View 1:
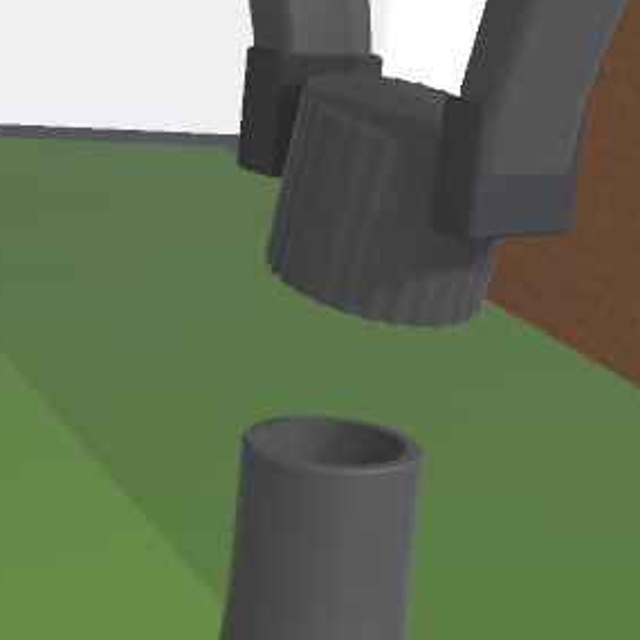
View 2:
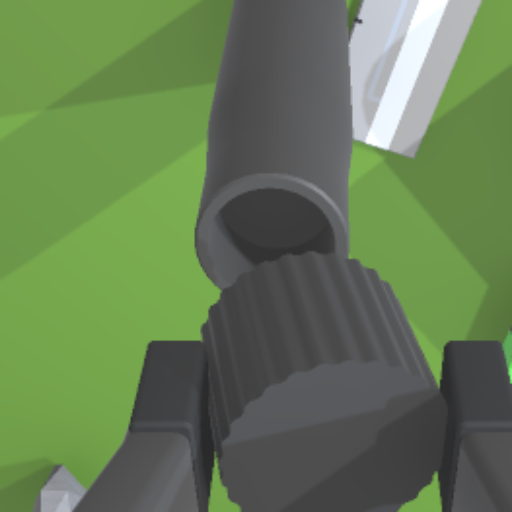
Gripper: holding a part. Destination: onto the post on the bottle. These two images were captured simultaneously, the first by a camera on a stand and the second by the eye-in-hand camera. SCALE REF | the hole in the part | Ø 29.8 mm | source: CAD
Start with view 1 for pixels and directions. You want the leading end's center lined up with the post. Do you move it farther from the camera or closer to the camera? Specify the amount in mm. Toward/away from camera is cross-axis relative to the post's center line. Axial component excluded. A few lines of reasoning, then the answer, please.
View 1: leading end at (374, 278), post at (333, 441)
View 2: leading end at (302, 342), post at (272, 246)
Let g be the gap along the axis, d the offset away from view 1's camera, and s the offset to the right in view 1
s ≈ 3.7 mm
In view 1 it looks 25.2 mm out along the axis: 0.95 g + 0.3 d = 25.2
In view 2 it looks 6.1 mm across the axis (right is positive): -0.8 d + 0.6 s = 6.1
Solving: g = 28.1 mm, d = -4.8 mm
Final answer: 4.8 mm farther
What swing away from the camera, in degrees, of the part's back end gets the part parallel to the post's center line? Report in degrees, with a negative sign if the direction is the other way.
8
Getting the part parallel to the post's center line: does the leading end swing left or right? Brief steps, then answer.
Leading end at (374, 278)
20 mm back along its center line: (405, 155)
If it were straight, that would be at (387, 147)
The difference has a component of 18.7 px right
At about 6.79 px/mm, that's 18.7 / 6.79 = 2.8 mm
Its back end leans asin(2.8 / 20) = 8° that way, so its leading end points left
Final answer: Right
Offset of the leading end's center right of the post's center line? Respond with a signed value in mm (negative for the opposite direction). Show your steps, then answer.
Leading end at (374, 278), post at (333, 441)
Gap along the axis ≈ 28.0 mm
Pushed straight on, it lands at (355, 453)
Its miss has a component of 23.8 px right
Scale that way ≈ 6.45 px/mm
Offset = 23.8 / 6.45 = 3.7 mm
Final answer: 3.7
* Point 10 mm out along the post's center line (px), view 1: (339, 380)
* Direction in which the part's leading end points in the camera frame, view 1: [-0.27, 0.88, 0.40]
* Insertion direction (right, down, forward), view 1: [-0.13, 0.95, 0.28]
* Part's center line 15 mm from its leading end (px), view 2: (321, 401)
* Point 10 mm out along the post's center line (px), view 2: (269, 276)
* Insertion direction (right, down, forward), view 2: [0.00, -0.68, 0.73]
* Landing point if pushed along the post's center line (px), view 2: (305, 249)
